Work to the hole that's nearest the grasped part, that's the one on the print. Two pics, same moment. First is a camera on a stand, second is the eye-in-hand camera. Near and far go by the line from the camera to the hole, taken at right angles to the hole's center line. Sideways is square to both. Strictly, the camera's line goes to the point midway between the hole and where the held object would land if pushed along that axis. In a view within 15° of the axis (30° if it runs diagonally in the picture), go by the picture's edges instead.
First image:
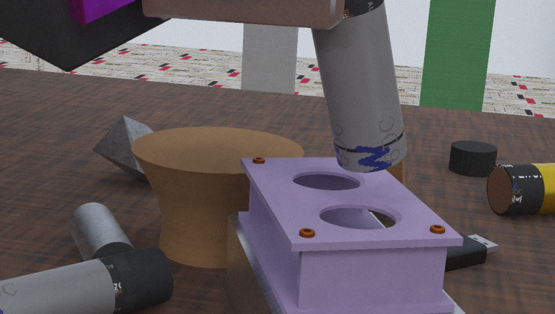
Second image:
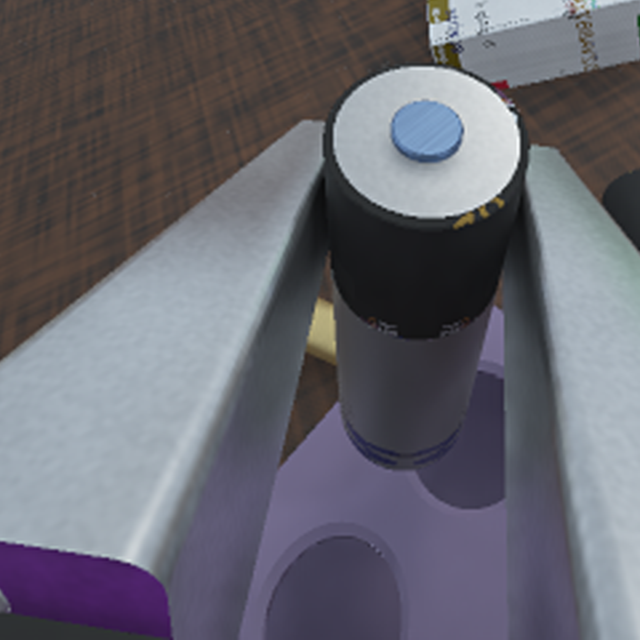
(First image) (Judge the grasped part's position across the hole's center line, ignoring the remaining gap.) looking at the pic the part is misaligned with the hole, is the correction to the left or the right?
to the left
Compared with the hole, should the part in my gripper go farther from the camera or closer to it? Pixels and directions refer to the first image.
It should go closer to the camera.
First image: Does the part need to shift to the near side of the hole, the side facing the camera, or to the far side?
near
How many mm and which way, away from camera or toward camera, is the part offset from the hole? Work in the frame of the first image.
7.4 mm away from the camera.
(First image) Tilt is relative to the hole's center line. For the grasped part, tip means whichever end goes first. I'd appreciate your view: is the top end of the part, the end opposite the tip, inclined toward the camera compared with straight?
Yes
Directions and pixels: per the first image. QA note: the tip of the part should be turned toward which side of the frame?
Left
